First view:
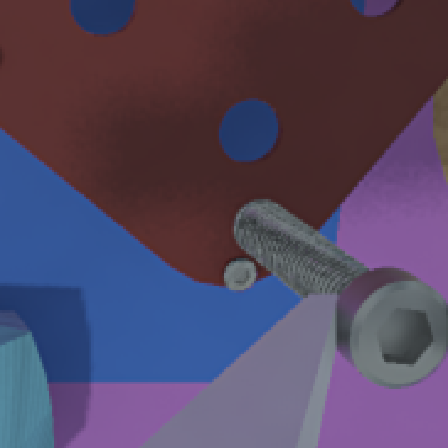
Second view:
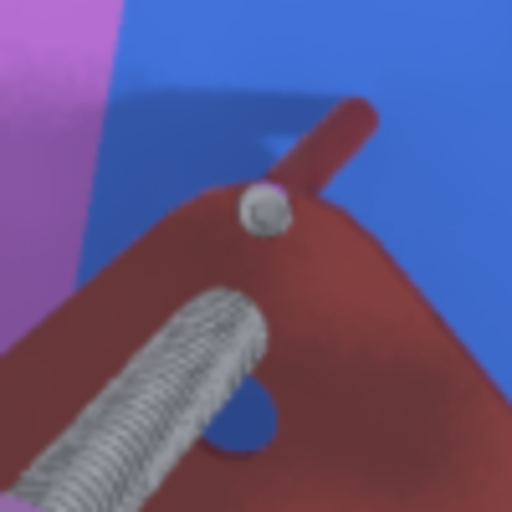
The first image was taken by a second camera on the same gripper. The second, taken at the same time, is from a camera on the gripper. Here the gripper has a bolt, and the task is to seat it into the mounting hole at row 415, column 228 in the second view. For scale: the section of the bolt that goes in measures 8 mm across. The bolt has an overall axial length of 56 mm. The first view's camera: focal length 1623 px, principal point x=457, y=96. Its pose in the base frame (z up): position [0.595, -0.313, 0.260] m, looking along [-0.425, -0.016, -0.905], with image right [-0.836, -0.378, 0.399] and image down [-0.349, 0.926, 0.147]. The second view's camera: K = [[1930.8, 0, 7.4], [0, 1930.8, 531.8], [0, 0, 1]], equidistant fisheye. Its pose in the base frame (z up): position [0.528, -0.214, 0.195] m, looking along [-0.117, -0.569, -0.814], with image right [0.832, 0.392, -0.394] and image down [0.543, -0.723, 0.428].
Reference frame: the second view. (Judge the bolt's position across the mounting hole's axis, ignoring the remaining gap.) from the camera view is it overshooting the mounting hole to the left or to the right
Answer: to the right

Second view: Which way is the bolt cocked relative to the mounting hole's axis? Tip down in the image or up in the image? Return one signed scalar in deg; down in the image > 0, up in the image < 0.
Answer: 0

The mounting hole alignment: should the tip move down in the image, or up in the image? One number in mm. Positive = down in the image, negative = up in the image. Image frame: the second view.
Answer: 12.0
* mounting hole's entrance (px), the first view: x=251, y=132
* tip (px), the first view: x=259, y=225
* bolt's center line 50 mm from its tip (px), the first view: x=385, y=322
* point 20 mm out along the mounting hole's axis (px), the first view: x=293, y=157
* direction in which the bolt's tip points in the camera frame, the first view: [-0.40, -0.15, 0.91]
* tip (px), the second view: x=225, y=329
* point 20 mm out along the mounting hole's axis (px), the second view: x=159, y=502
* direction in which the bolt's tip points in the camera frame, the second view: [0.39, -0.43, 0.81]
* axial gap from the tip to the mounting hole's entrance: 8.2 mm
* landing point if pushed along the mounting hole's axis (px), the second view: x=251, y=299
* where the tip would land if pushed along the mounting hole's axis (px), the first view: x=243, y=213
